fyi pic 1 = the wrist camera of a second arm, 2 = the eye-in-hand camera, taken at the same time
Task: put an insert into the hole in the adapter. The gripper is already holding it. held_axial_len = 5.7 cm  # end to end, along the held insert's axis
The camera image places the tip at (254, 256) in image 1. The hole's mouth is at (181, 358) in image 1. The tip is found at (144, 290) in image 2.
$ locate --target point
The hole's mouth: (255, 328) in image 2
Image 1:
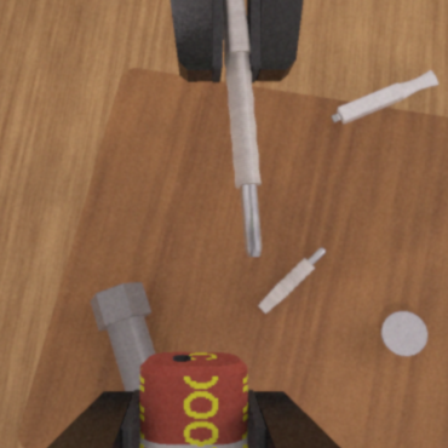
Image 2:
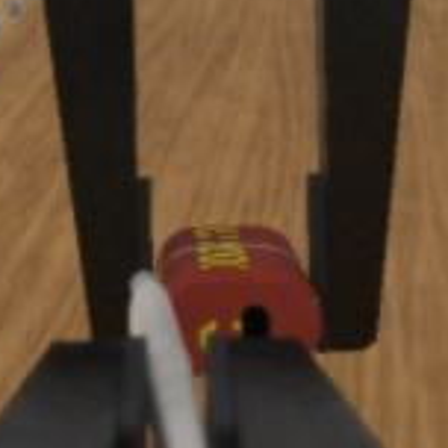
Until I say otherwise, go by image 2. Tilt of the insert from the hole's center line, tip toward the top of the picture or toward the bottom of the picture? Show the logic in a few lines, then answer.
Tip at (144, 290)
30 mm back along its center line: (165, 378)
If it were straight, that would be at (137, 361)
The difference has a component of 17.7 px toward the bottom of the picture
At about 11.11 px/mm, that's 17.7 / 11.11 = 1.6 mm
Its rear end leans asin(1.6 / 30) = 3° that way, so its tip points toward the top of the picture
Answer: Up

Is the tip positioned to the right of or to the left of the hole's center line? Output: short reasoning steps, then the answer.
Tip at (144, 290), hole at (255, 328)
Gap along the axis ≈ 21.5 mm
Pushed straight in, it lands at (147, 253)
Its miss has a component of 108.0 px left
Scale that way ≈ 7.82 px/mm
Offset = 108.0 / 7.82 = 13.8 mm
Answer: Left

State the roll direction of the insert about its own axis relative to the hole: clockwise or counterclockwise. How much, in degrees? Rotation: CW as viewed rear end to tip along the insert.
Counterclockwise, 5 degrees

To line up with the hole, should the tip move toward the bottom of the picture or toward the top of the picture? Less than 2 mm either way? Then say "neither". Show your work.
Tip at (144, 290), hole at (255, 328)
Gap along the axis ≈ 21.5 mm
Pushed straight in, it lands at (147, 253)
Its miss has a component of 74.6 px toward the top of the picture
Scale that way ≈ 7.89 px/mm
Offset = 74.6 / 7.89 = 9.5 mm
Answer: Down

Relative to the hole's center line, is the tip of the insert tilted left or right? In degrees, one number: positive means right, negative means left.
-5

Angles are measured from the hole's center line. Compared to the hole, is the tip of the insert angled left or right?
Left.
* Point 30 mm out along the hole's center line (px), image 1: (181, 210)
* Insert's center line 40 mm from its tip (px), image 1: (235, 44)
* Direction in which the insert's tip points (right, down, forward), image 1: [0.08, 1.00, -0.04]
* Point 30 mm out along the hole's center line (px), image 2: (272, 396)
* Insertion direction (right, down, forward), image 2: [-0.01, 0.03, 1.00]
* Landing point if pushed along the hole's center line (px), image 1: (253, 371)
